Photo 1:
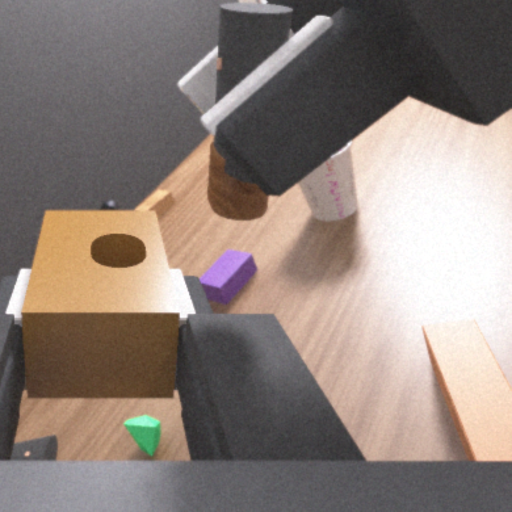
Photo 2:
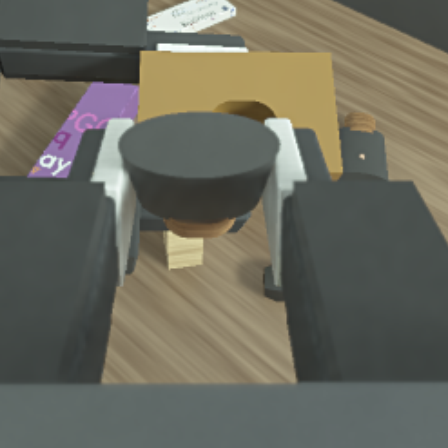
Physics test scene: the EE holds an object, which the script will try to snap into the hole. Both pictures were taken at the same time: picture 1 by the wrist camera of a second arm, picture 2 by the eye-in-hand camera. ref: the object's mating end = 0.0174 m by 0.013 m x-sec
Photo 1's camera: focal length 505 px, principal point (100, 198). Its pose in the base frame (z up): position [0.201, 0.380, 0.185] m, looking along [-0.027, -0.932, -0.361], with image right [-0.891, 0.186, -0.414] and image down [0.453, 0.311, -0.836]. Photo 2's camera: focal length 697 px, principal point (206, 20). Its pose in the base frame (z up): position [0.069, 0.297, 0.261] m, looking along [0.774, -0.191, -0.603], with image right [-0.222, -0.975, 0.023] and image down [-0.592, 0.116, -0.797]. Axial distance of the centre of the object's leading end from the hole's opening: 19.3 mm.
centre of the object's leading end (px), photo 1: (235, 205)
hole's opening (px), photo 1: (118, 249)
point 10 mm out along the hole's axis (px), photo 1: (118, 217)
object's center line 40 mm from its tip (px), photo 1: (251, 32)
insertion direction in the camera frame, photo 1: [0.00, 0.92, 0.39]
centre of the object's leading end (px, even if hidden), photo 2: (199, 210)
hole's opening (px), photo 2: (243, 126)
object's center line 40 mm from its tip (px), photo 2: (199, 153)
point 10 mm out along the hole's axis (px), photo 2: (246, 113)
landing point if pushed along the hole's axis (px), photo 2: (197, 228)
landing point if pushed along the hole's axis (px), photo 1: (228, 273)
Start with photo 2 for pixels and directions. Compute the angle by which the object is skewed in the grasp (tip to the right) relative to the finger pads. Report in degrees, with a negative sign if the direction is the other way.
0
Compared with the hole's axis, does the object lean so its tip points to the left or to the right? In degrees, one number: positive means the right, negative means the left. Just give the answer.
2
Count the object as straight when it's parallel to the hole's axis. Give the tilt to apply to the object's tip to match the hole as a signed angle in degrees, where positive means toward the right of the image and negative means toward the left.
-2°
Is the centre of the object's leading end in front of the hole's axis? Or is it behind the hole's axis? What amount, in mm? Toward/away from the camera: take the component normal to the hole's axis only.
in front, 29.8 mm
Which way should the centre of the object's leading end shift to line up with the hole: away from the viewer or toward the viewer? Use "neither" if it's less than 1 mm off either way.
away
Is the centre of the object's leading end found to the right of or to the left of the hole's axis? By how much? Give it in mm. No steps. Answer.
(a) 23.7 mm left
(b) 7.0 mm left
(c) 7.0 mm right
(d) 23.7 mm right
b
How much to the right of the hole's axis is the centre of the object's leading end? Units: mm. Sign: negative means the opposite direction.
-7.0
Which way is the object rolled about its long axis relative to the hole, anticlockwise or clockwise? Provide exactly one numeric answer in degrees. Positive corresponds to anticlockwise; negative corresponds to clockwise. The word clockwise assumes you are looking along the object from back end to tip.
0
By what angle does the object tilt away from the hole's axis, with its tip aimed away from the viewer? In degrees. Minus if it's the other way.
-1
